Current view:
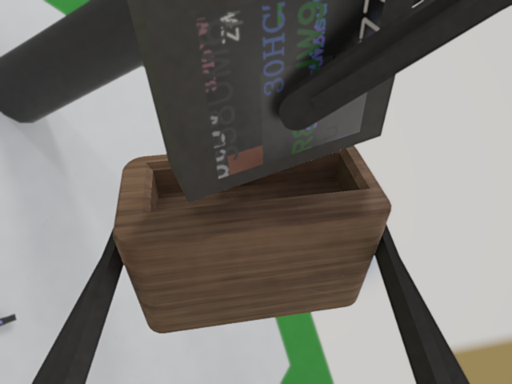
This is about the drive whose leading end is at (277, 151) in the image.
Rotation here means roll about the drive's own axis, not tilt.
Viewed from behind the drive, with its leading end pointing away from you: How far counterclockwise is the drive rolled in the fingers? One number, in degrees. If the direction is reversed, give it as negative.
15.5
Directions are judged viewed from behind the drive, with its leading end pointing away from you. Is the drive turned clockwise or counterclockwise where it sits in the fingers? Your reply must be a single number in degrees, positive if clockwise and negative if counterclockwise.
-15.5
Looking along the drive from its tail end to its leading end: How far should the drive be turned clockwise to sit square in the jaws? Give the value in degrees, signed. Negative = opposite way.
15.5
